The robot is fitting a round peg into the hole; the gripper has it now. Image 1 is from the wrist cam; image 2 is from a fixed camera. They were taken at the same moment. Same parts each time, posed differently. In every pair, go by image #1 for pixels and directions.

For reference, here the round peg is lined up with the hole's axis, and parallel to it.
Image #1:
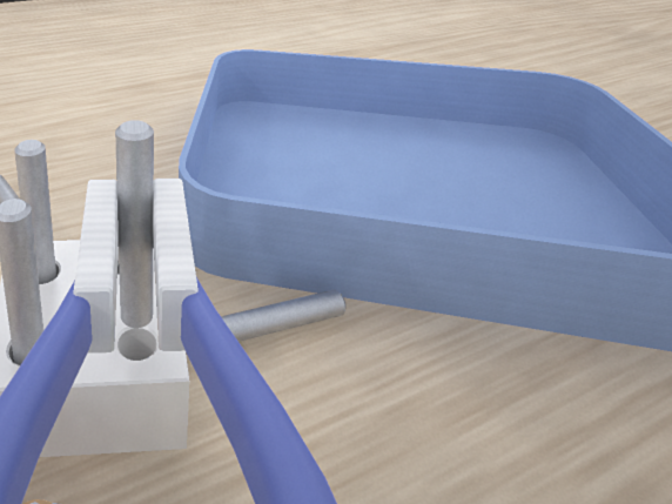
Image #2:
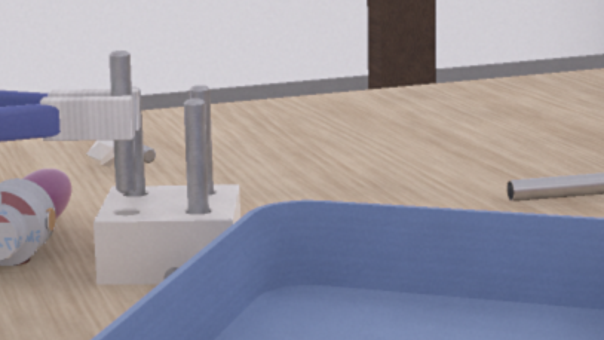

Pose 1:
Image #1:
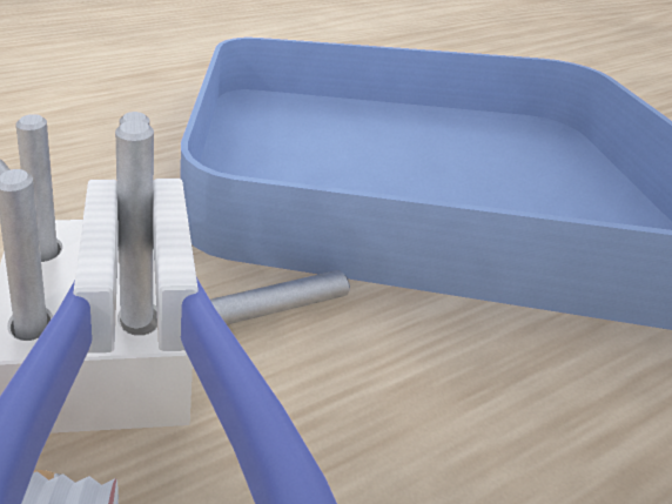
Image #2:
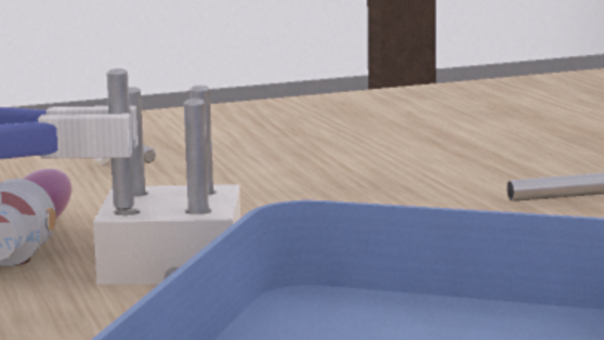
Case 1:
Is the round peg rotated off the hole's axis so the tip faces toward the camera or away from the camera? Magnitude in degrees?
0 degrees

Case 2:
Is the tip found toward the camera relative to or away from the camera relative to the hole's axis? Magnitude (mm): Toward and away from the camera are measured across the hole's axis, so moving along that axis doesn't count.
1 mm toward

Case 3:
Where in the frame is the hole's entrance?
[139, 317]

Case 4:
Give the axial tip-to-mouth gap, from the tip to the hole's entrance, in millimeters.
1
